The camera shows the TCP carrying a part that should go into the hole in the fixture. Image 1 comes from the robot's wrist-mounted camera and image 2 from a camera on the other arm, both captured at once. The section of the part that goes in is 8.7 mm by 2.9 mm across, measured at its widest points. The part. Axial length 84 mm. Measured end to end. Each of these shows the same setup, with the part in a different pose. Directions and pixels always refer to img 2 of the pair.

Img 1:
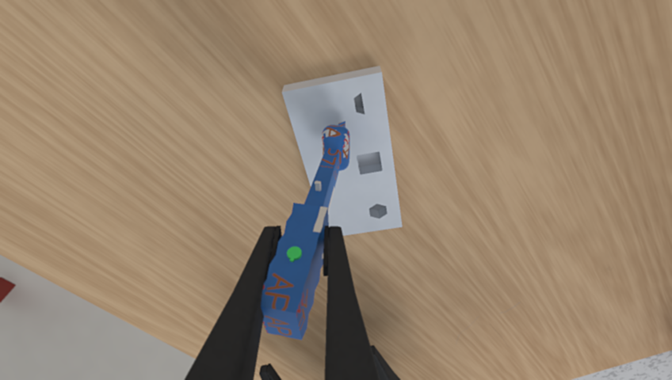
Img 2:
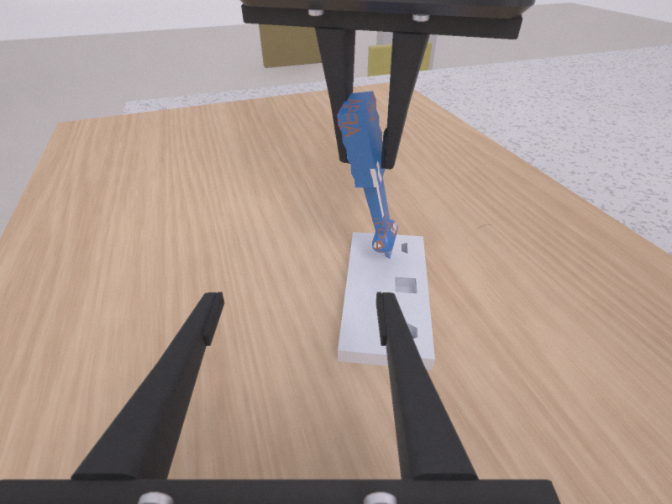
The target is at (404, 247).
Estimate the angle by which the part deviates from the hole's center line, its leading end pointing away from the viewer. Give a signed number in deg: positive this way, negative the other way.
8

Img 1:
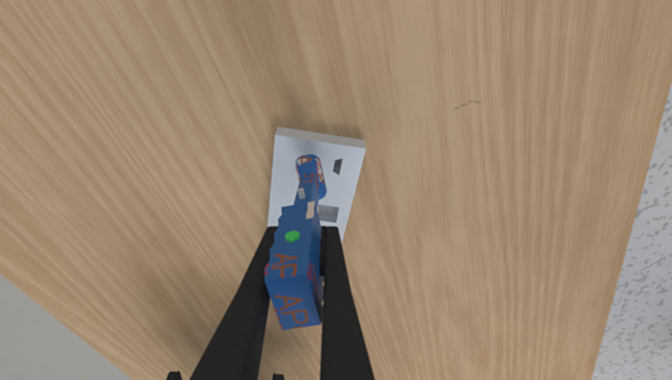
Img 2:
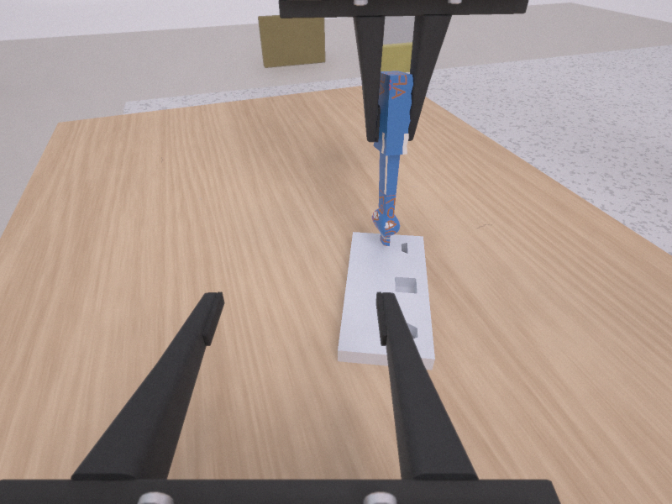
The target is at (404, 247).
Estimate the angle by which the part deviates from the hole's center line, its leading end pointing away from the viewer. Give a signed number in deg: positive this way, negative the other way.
-10

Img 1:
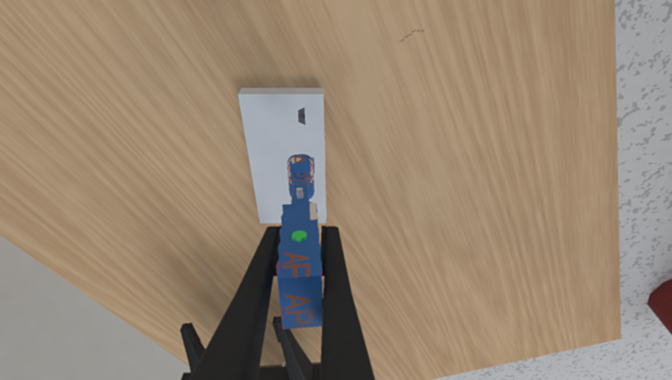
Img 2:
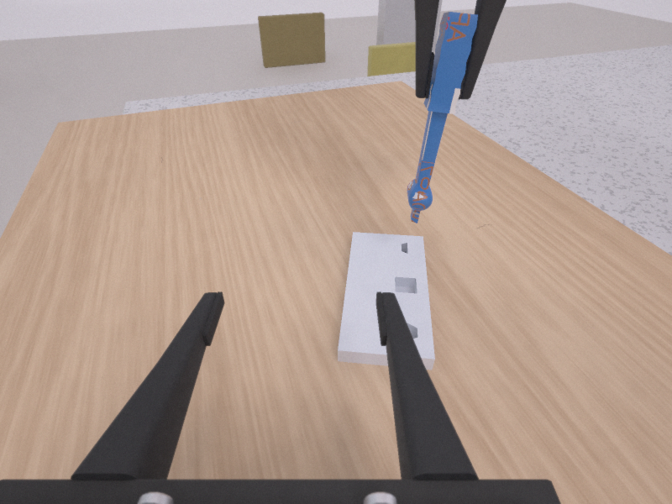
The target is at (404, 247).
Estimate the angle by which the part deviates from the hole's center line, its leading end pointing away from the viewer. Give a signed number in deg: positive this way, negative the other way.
-11
